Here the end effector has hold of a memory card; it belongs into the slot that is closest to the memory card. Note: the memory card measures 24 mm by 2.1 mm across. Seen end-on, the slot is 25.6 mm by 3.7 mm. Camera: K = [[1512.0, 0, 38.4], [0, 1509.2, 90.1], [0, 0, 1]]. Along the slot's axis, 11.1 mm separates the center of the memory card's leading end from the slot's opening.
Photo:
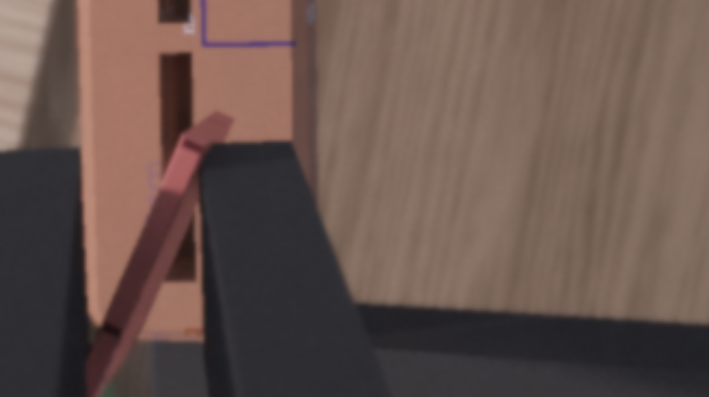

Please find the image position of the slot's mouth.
(177, 168)

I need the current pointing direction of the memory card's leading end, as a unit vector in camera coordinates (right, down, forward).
[0.20, -0.05, 0.98]

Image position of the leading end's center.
(179, 220)

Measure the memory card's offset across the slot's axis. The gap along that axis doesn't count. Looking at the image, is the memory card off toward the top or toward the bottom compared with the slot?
It's off toward the bottom of the image.

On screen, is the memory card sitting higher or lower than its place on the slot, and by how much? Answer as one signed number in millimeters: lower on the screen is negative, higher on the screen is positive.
-4 mm

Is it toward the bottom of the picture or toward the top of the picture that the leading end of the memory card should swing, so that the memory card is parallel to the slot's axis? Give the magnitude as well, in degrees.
up, 3.5 degrees

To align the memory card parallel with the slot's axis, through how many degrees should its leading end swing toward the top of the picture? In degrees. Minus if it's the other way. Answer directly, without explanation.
3.5

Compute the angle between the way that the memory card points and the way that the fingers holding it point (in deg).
13.8 degrees

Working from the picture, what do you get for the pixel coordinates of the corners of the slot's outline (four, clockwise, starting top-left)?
(158, 52), (192, 52), (196, 283), (163, 282)

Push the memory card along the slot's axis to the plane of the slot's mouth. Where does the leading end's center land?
(194, 201)

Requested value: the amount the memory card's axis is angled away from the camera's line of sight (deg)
9.9 degrees

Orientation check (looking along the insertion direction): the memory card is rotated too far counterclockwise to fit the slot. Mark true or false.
False

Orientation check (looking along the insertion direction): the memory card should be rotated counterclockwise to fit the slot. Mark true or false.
True

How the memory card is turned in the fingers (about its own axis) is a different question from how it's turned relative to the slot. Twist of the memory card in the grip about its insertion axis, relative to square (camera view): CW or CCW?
CW

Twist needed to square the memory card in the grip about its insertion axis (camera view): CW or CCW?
CCW

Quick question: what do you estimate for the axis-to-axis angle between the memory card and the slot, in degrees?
4.2 degrees
